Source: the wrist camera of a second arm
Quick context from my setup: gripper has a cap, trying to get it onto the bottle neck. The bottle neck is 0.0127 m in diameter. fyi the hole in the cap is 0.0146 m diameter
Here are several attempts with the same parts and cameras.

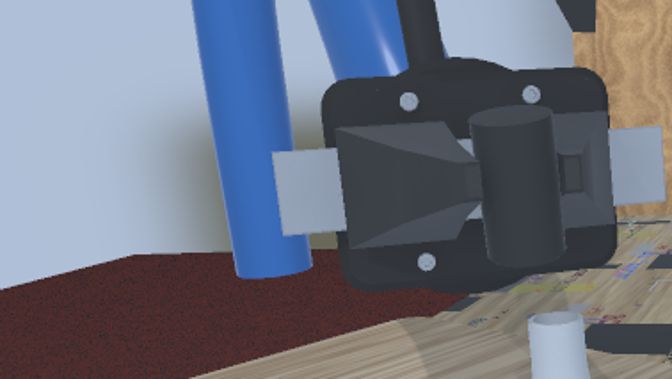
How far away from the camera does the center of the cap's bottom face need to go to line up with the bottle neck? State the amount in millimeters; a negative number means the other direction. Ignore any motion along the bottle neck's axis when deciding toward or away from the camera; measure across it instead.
0.8

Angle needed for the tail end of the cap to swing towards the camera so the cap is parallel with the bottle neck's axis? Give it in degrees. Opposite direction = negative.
-12

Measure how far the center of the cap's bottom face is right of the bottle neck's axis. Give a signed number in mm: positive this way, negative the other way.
-4.9

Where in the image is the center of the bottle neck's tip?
(555, 318)

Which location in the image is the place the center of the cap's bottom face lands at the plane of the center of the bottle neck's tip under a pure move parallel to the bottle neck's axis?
(533, 321)

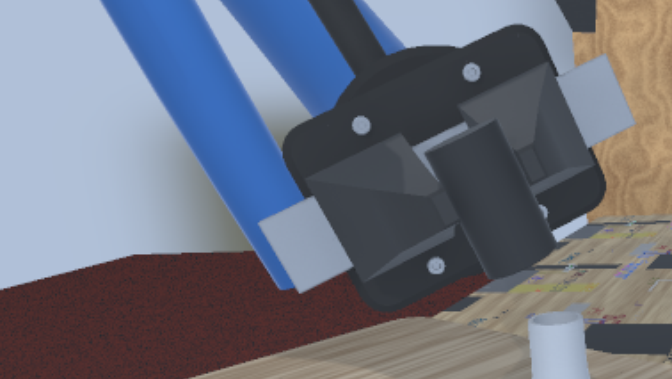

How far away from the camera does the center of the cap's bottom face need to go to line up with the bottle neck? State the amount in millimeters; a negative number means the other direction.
-0.8

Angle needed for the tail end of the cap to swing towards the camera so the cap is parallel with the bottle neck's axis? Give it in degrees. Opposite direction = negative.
-3

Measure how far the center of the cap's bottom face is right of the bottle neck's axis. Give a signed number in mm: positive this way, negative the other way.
-6.0

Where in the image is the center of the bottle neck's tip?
(555, 318)

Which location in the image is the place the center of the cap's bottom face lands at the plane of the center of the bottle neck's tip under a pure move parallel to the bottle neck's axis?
(528, 319)

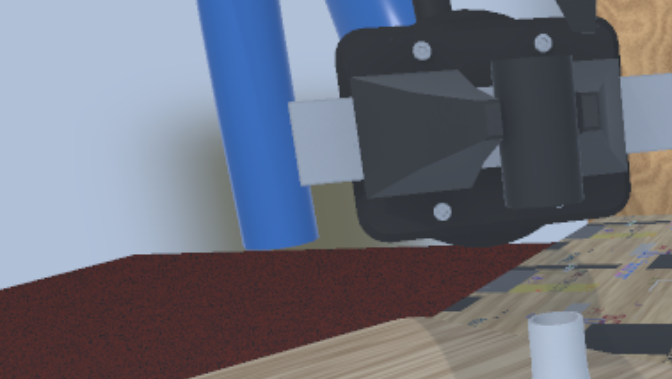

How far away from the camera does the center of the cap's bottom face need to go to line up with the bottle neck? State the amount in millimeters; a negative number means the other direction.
0.0

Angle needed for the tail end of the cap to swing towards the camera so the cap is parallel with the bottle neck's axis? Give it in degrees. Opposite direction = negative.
0

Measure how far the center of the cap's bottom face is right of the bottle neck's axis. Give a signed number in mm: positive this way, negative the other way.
0.0

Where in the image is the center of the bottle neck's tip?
(555, 318)

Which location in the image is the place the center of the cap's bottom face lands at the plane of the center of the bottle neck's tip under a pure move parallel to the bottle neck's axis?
(555, 318)

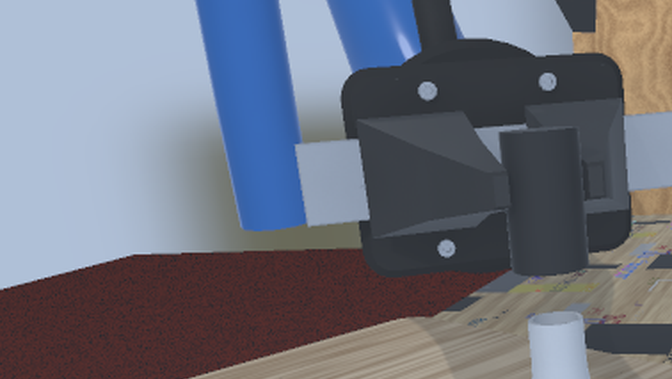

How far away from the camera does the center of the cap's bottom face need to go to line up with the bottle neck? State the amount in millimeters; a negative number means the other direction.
0.1

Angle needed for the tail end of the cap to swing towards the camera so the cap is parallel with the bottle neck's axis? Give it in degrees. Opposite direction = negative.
0

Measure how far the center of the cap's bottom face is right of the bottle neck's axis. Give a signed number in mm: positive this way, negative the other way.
0.0

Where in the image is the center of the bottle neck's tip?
(555, 318)

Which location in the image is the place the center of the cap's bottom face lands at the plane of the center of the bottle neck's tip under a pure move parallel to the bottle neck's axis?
(555, 318)

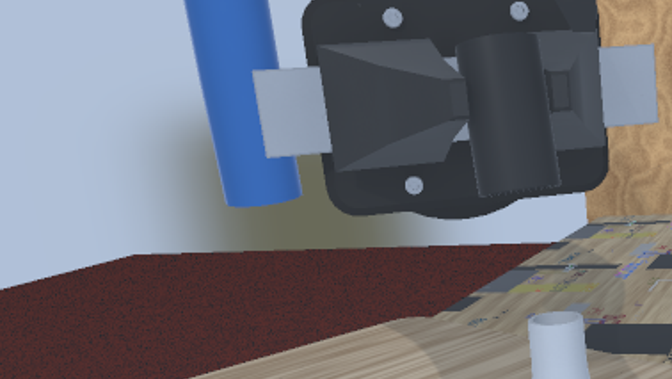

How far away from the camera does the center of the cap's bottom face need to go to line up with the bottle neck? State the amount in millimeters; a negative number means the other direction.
7.8

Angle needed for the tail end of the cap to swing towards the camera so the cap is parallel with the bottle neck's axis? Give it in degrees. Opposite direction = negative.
8

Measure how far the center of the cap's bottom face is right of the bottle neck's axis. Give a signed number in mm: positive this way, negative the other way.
-4.9

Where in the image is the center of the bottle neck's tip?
(555, 318)

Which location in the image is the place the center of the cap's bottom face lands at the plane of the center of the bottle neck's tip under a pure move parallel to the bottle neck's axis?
(533, 329)

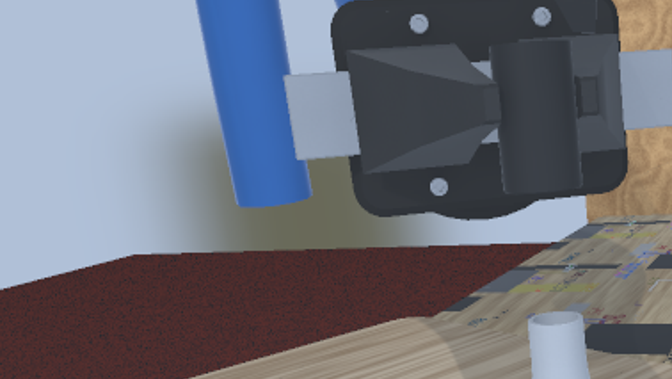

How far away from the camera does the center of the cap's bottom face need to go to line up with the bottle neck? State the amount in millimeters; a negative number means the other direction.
0.0

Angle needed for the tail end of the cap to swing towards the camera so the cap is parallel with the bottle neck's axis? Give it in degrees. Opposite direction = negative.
0

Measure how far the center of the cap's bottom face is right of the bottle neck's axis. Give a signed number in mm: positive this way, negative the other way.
0.0

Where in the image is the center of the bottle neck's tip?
(555, 318)

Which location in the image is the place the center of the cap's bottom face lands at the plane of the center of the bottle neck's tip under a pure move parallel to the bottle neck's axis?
(555, 318)

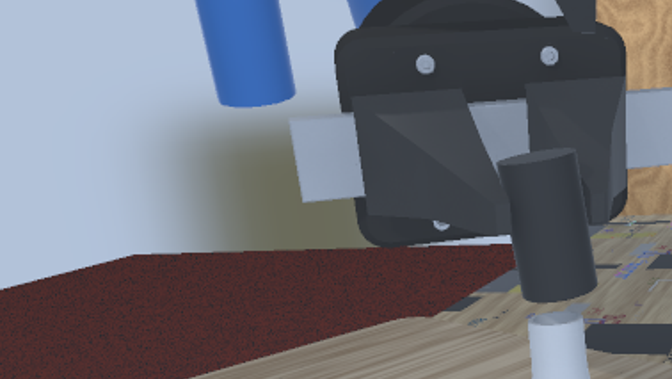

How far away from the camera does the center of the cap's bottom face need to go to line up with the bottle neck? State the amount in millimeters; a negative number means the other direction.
-0.2

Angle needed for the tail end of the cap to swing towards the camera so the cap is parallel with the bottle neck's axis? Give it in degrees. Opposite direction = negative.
-3

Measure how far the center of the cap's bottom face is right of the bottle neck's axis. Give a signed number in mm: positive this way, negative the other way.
1.7

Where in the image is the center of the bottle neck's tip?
(555, 318)

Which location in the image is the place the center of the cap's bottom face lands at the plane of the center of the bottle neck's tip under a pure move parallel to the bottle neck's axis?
(562, 317)

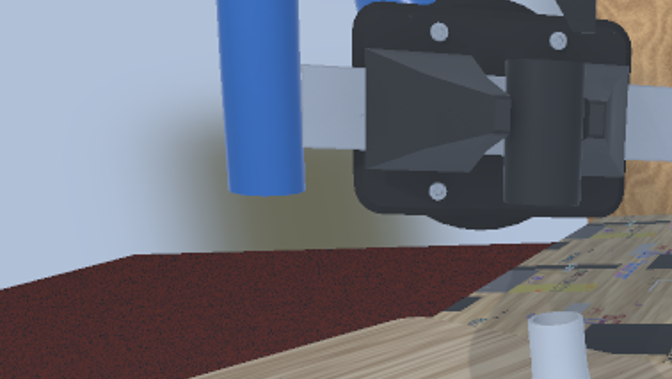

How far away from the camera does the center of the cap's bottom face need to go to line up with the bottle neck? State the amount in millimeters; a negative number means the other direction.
-4.8

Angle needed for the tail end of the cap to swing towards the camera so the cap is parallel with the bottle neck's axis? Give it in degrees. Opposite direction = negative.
2

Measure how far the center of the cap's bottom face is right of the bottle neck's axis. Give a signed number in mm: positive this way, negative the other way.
-0.7

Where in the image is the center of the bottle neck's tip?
(555, 318)

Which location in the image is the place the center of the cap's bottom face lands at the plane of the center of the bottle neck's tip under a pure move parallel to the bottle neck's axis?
(551, 313)
